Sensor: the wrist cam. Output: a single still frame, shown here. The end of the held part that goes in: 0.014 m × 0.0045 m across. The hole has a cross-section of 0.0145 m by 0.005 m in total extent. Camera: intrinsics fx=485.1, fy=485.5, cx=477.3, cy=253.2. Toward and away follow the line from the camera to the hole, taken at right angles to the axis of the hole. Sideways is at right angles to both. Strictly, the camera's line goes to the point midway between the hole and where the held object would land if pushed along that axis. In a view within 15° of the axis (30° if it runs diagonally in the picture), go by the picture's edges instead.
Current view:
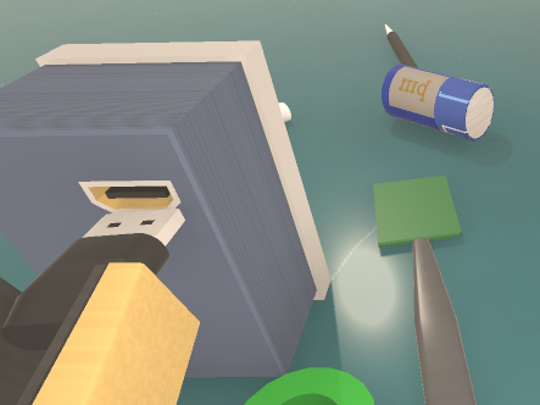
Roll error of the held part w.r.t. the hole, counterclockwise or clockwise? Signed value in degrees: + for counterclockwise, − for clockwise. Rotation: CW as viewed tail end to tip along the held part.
+3.6
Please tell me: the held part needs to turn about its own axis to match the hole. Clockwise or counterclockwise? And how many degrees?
3.6° clockwise
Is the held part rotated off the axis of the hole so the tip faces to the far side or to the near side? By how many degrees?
1.8° to the far side
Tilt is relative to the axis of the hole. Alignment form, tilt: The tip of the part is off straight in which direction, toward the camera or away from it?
The tip is off straight by 1.8° away from the camera.
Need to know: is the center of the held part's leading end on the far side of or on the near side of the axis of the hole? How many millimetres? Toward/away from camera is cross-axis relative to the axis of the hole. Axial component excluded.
1.7 mm to the far side
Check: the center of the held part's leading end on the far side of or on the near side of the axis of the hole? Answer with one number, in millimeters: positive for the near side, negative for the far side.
-1.7
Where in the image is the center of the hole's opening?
(133, 197)
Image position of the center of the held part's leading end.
(149, 220)
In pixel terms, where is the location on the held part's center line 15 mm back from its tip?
(103, 272)
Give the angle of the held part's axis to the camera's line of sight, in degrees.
46.7
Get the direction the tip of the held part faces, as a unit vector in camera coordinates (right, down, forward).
[-0.02, -0.63, 0.77]
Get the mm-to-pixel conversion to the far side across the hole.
3.8
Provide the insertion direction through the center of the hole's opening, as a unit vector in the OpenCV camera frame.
[0.00, -0.66, 0.75]
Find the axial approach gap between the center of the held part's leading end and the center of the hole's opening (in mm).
1.1
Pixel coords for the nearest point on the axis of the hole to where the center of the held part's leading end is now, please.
(130, 201)
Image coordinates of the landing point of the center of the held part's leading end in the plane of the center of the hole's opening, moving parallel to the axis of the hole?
(152, 216)
